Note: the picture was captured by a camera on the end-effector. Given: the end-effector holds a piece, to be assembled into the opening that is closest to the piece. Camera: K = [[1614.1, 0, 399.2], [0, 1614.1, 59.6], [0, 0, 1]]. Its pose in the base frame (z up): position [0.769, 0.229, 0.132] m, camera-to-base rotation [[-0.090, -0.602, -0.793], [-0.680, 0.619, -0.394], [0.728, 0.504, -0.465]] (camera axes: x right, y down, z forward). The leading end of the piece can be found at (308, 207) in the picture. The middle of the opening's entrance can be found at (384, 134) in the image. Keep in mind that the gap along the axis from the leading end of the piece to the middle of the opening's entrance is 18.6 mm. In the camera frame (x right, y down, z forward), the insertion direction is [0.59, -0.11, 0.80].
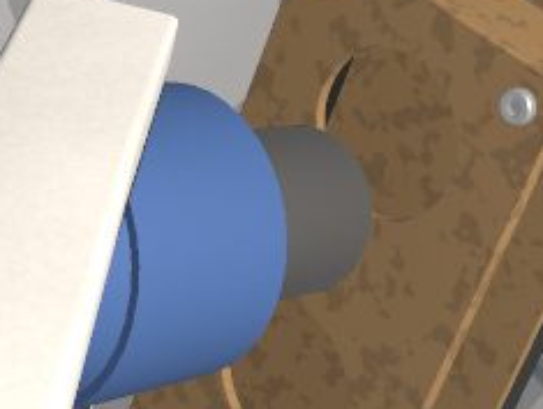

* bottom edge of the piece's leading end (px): (325, 285)
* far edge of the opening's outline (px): (319, 152)
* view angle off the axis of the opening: 37.8°
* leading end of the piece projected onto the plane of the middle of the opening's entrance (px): (398, 181)
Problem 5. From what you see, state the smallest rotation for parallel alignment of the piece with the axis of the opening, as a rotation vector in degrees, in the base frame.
[2, -2, 4]
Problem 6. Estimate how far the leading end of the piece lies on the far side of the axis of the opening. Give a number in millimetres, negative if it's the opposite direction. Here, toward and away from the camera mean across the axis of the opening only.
-0.2
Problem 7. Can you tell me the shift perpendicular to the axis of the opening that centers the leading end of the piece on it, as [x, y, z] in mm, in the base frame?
[3.5, -2.8, -4.7]
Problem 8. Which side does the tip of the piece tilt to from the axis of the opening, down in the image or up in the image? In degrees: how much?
4.7° down
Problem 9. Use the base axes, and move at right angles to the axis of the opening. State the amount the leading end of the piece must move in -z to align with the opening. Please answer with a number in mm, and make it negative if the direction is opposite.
4.7
